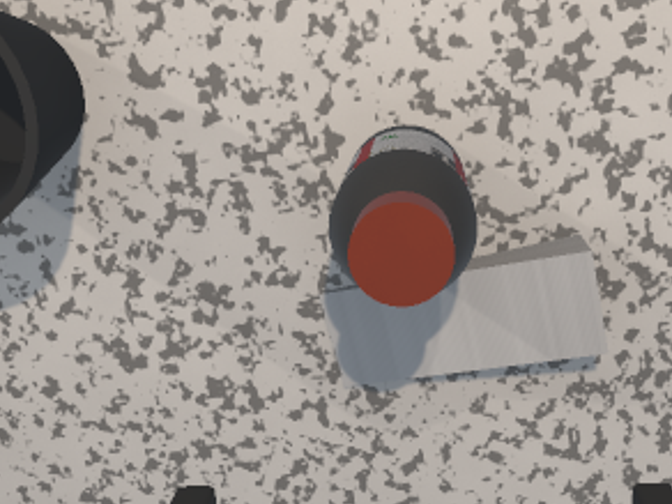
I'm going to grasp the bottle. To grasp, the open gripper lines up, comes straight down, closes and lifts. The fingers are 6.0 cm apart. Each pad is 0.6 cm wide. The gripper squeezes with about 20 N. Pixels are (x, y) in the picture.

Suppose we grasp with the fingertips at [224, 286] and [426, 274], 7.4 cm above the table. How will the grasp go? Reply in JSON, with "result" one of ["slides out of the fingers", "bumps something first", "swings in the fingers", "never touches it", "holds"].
{"result": "bumps something first"}
